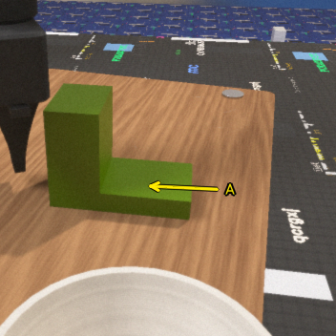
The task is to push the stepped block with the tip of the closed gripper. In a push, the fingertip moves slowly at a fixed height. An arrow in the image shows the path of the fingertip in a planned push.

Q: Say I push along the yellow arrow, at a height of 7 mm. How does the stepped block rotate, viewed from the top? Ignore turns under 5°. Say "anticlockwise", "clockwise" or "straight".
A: straight
